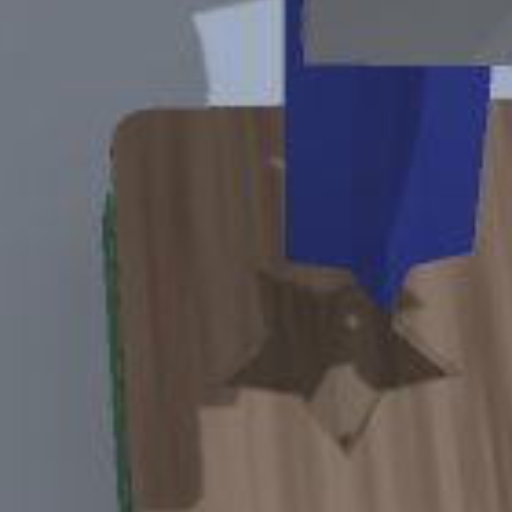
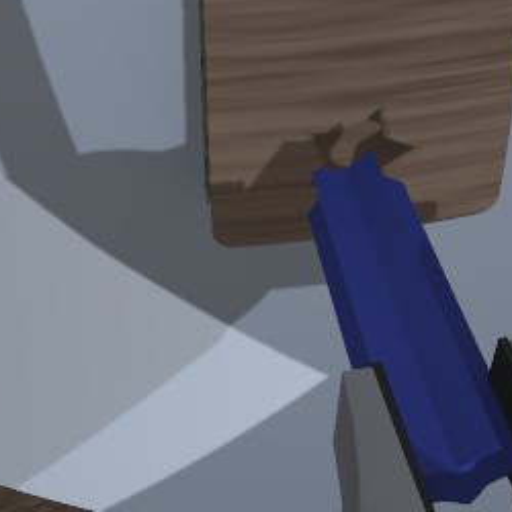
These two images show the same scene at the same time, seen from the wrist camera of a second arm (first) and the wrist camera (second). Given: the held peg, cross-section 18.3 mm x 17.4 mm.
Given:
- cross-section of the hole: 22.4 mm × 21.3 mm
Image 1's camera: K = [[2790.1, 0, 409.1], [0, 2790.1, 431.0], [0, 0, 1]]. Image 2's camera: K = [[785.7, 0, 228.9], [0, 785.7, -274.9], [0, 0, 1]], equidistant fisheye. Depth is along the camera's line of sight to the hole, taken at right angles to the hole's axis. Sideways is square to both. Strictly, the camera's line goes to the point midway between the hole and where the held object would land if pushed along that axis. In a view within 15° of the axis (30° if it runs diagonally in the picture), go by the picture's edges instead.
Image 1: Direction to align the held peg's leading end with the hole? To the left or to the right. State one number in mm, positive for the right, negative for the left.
-2.3
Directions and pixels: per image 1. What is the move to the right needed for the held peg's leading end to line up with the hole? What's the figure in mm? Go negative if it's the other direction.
-2.3
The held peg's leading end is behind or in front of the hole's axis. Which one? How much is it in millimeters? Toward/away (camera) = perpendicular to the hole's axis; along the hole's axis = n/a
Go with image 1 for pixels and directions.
behind, 5.4 mm
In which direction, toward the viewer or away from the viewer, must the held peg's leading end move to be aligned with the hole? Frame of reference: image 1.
toward
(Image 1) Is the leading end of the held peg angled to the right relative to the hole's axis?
yes
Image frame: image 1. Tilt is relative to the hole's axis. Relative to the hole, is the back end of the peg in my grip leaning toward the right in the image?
No
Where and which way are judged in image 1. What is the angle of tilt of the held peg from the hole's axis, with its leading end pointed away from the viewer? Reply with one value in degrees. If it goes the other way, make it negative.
1
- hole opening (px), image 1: (335, 343)
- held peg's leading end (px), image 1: (377, 230)
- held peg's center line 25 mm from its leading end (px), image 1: (383, 84)
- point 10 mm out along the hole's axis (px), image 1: (343, 292)
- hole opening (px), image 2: (359, 158)
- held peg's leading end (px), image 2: (351, 188)
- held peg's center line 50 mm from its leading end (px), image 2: (433, 409)
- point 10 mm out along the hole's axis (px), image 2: (371, 188)
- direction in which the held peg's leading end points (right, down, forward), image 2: [-0.10, -0.15, 0.98]
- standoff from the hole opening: 13.5 mm
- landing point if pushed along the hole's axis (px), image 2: (336, 147)
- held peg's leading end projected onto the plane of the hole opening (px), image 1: (365, 302)
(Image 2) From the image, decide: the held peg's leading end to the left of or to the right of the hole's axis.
left
